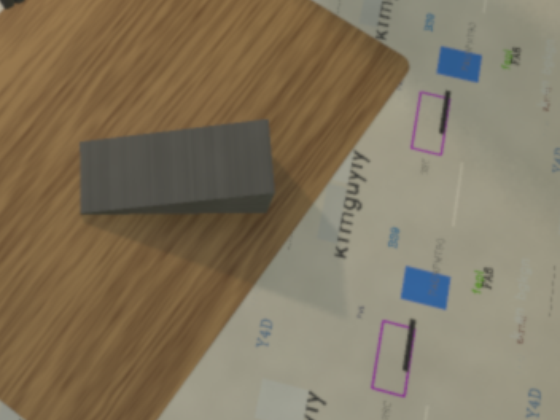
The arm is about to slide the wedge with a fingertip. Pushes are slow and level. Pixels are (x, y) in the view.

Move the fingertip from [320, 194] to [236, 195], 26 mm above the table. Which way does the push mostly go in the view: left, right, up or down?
left

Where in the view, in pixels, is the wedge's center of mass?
[199, 170]

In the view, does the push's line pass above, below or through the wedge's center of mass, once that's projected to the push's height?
Below it

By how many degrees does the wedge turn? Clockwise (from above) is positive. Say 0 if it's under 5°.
16
